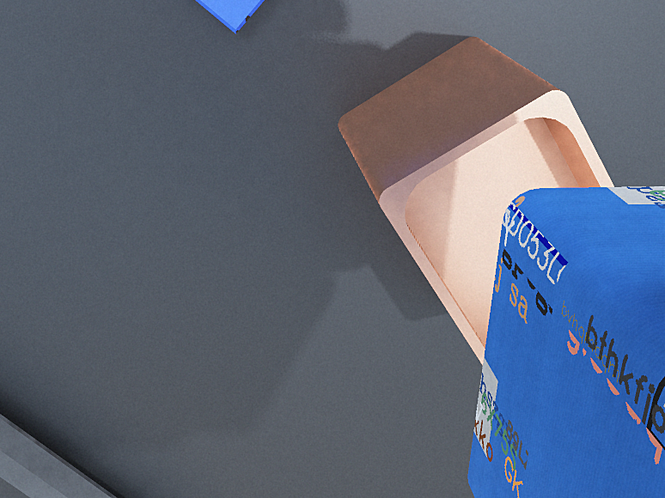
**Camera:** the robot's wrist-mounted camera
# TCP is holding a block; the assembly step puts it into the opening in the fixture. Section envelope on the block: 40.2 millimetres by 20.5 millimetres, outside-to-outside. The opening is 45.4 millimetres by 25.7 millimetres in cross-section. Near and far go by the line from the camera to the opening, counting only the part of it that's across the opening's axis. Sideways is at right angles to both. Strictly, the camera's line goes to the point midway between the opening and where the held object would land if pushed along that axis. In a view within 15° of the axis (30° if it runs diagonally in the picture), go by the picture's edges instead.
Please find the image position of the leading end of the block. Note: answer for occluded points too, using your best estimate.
(572, 351)

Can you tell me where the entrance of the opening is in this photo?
(540, 271)

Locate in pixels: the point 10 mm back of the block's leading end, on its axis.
(616, 408)

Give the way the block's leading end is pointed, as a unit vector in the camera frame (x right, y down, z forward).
[-0.03, -0.36, 0.93]

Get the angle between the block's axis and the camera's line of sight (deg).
41

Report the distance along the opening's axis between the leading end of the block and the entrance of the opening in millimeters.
27.3 mm

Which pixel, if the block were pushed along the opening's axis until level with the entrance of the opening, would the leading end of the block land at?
(488, 241)

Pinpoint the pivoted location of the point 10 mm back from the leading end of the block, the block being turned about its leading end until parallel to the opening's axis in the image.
(617, 409)

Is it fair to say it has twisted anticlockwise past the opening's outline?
No

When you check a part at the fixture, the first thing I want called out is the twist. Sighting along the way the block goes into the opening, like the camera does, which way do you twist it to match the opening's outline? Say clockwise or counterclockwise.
counterclockwise

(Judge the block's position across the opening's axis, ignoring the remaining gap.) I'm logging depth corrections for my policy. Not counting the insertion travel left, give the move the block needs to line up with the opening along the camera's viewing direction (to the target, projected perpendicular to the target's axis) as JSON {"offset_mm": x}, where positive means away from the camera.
{"offset_mm": 9.3}

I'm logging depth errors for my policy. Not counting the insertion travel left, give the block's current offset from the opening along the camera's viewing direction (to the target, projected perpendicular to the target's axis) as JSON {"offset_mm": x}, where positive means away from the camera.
{"offset_mm": -9.3}

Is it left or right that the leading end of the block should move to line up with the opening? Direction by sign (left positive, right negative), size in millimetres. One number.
-3.1

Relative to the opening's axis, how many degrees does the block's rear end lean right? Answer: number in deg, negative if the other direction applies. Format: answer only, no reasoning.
0

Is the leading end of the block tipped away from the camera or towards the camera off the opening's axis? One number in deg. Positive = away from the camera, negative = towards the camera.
1
